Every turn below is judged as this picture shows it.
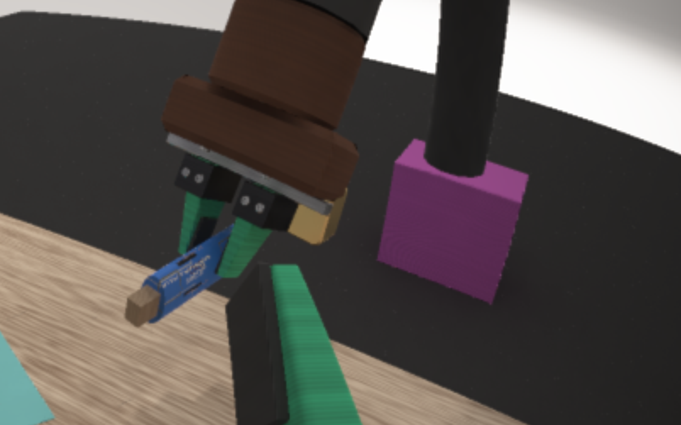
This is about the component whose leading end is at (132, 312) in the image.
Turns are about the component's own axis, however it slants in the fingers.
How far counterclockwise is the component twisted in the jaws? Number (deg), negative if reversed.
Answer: -5

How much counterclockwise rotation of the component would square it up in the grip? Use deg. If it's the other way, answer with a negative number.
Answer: 5
